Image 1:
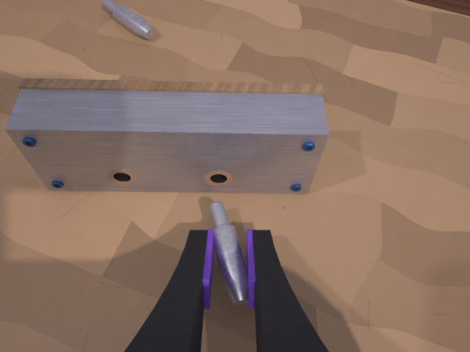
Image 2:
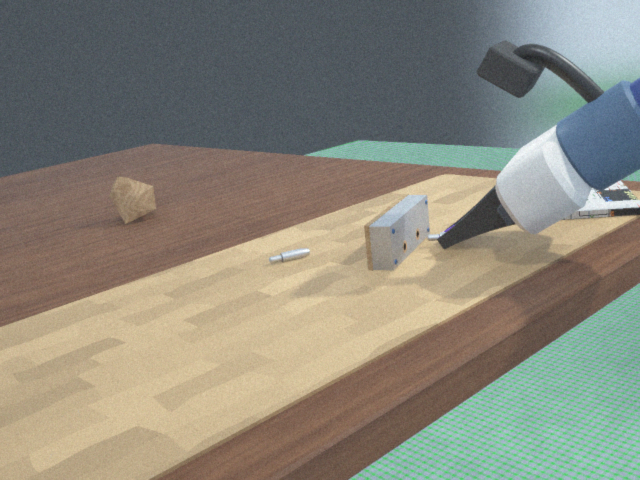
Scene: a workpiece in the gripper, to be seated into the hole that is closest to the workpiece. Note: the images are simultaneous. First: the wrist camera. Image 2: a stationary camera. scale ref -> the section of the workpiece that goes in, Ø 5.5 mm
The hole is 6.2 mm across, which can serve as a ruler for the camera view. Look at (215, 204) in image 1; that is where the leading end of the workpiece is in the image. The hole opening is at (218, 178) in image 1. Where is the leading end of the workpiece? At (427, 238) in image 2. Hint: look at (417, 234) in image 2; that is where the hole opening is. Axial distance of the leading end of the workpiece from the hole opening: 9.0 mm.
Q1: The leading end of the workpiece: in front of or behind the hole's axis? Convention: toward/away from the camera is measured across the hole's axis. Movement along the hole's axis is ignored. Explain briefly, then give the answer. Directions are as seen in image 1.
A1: Image 1: tip at (215, 204), hole at (218, 178)
Image 2: tip at (427, 238), hole at (417, 234)
Let g be the gap along the axis, d the offset away from image 1's camera, and s the offset to the right in image 1
s ≈ -0.7 mm
In image 1 it looks 9.2 mm out along the axis: 0.84 g + 0.54 d = 9.2
In image 2 it looks 3.1 mm across the axis (down is positive): 0.96 d - 0.28 s = 3.1
Solving: g = 9.0 mm, d = 3.0 mm
Final answer: Behind

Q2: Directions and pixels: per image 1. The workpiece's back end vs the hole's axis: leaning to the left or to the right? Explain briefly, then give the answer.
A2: Tip at (215, 204)
30 mm back along its center line: (236, 283)
If it were straight, that would be at (213, 285)
The difference has a component of 23.1 px to the right
At about 3.11 px/mm, that's 23.1 / 3.11 = 7.4 mm
Its back end leans asin(7.4 / 30) = 14° that way, so its tip points to the left
Final answer: Right
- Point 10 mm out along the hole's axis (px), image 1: (218, 202)
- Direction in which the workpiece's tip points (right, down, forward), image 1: [-0.25, -0.81, 0.53]
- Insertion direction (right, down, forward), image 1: [0.00, -0.84, 0.54]
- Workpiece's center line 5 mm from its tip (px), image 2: (433, 237)
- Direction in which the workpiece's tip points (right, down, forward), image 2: [-0.98, 0.06, 0.20]
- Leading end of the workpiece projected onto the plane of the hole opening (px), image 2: (417, 237)
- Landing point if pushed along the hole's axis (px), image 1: (216, 182)
